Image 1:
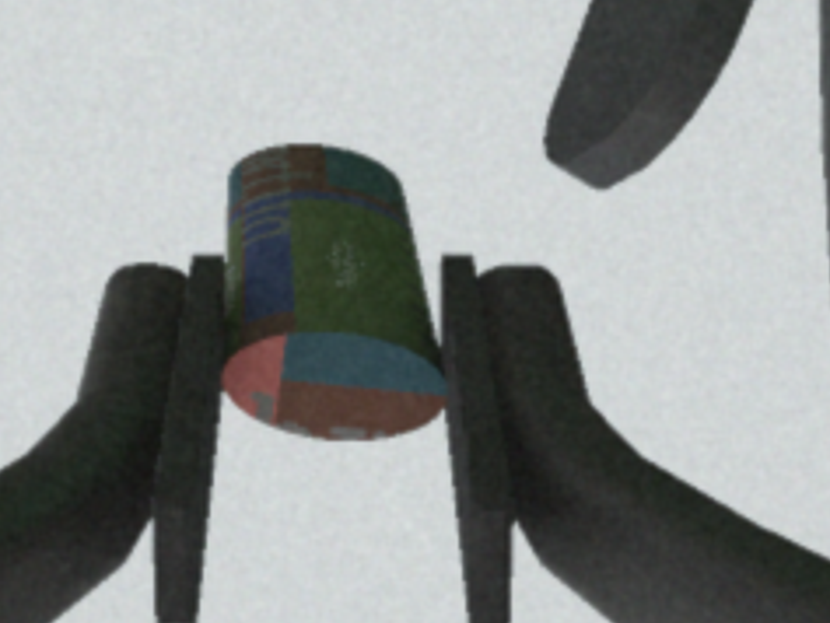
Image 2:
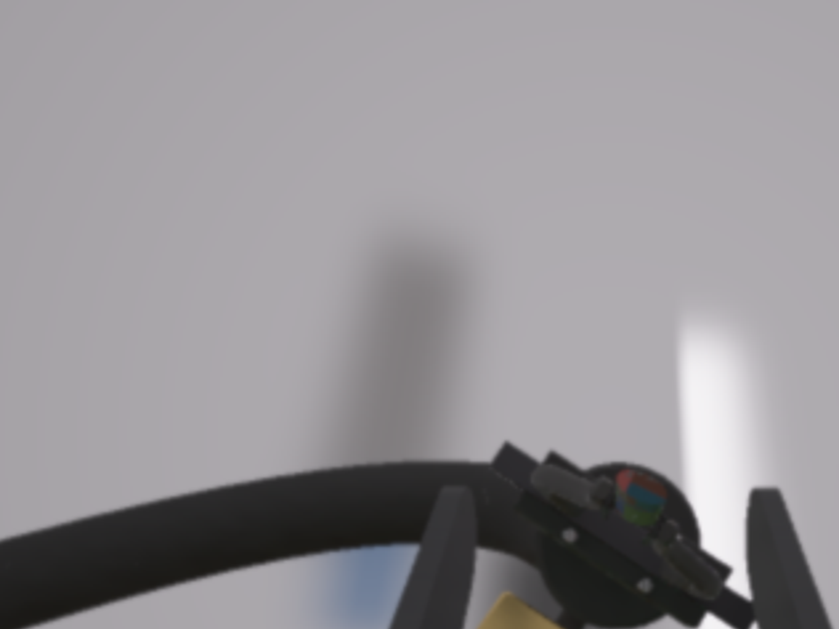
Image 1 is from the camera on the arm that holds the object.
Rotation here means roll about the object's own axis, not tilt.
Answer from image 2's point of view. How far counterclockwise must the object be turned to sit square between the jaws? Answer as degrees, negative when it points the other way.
-7
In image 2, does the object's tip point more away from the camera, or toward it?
Toward
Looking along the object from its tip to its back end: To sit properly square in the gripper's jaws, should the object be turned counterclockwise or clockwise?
Clockwise
